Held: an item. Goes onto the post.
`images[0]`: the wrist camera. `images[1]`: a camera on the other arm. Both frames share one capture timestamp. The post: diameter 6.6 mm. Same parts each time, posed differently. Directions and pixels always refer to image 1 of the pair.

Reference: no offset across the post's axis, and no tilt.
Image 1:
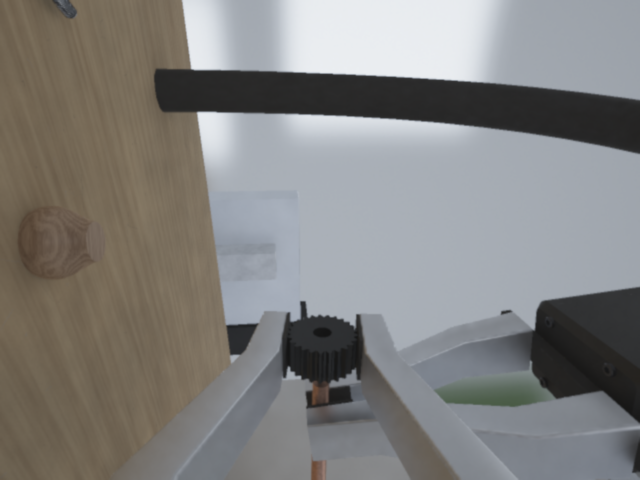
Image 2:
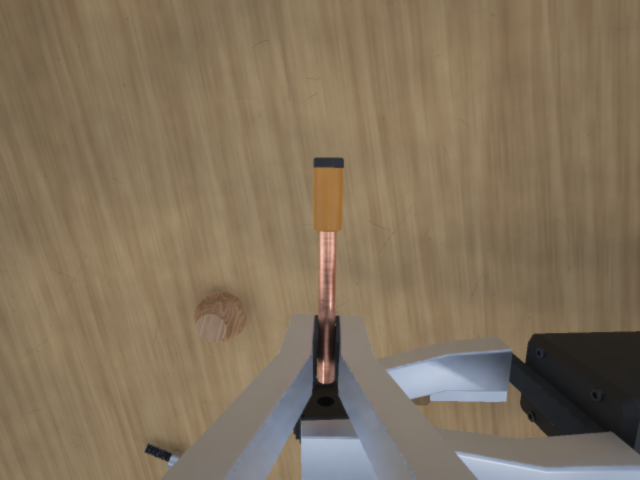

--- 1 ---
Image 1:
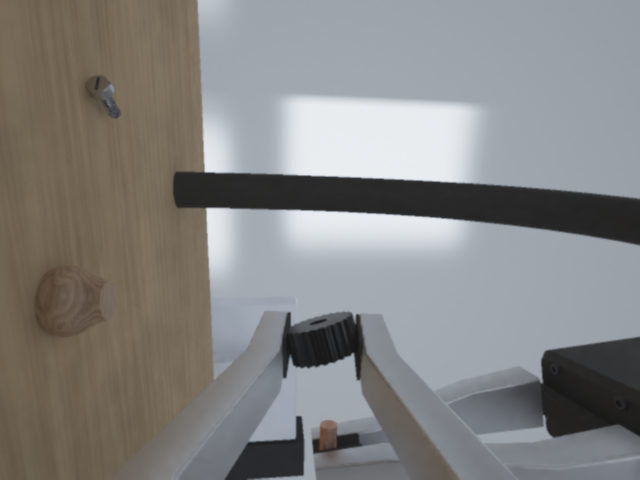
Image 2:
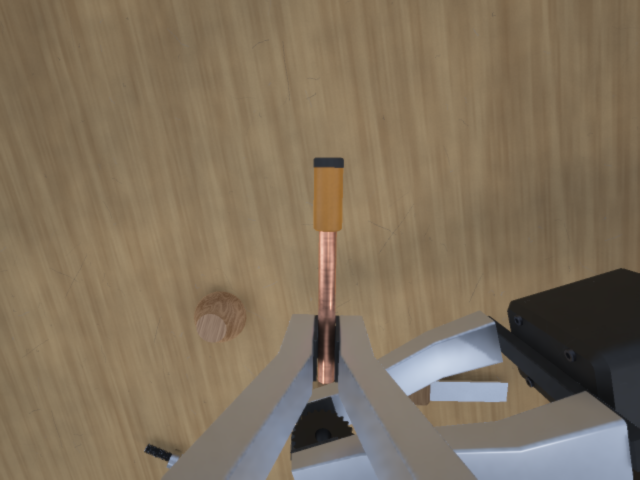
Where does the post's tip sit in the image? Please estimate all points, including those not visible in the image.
(328, 424)

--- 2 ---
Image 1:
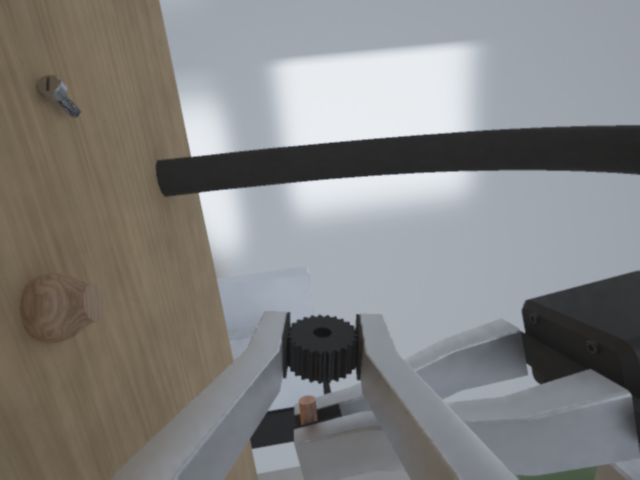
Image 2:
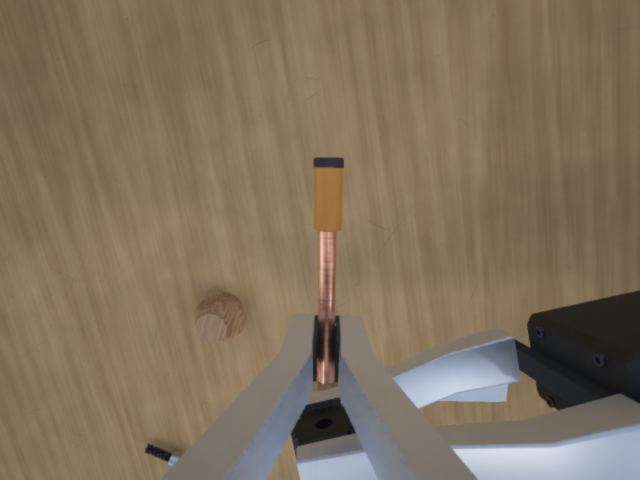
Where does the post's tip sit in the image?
(307, 399)
